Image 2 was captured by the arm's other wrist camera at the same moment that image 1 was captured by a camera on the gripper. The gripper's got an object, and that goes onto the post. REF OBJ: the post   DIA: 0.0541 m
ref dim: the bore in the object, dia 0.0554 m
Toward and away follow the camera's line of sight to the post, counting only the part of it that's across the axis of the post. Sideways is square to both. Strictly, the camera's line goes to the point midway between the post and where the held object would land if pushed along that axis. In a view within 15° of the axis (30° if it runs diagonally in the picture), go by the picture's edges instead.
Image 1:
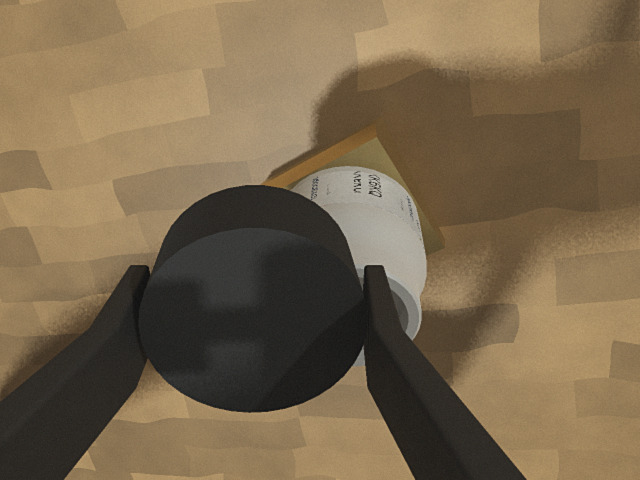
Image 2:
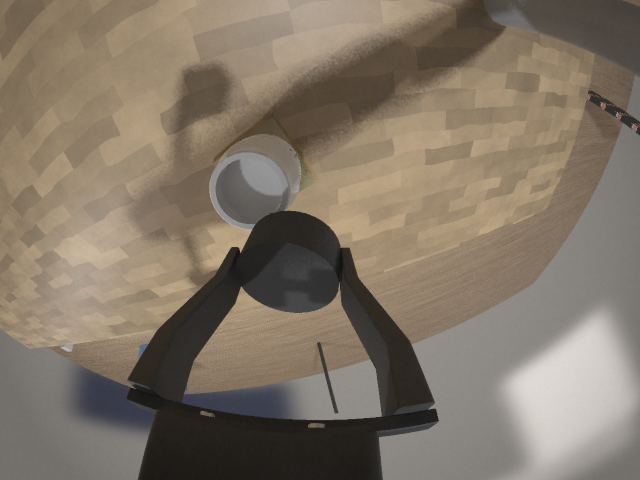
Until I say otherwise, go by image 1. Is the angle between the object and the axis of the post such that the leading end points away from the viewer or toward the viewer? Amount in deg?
away, 11°
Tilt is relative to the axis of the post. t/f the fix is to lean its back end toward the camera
false
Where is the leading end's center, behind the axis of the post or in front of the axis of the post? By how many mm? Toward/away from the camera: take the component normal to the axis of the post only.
in front, 32 mm
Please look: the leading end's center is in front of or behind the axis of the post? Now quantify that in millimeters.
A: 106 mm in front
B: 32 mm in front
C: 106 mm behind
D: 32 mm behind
B
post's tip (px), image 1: [347, 321]
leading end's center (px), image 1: [257, 274]
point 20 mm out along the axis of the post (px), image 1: [347, 364]
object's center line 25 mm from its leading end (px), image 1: [256, 323]
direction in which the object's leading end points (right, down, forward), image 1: [-0.10, -0.47, 0.87]
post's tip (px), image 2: [248, 192]
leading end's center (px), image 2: [294, 249]
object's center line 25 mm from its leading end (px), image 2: [286, 279]
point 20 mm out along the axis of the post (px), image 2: [240, 203]
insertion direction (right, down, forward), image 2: [-0.04, -0.49, 0.87]
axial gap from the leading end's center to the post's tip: 14 mm
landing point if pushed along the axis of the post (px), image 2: [295, 239]
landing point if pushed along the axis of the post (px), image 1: [263, 246]
